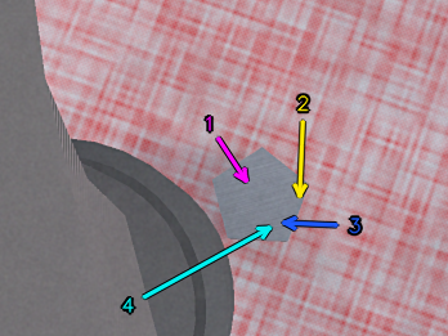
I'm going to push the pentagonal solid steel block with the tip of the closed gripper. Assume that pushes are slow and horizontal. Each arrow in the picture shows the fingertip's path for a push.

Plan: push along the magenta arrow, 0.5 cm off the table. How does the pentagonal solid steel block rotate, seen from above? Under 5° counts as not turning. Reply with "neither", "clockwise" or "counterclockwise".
neither
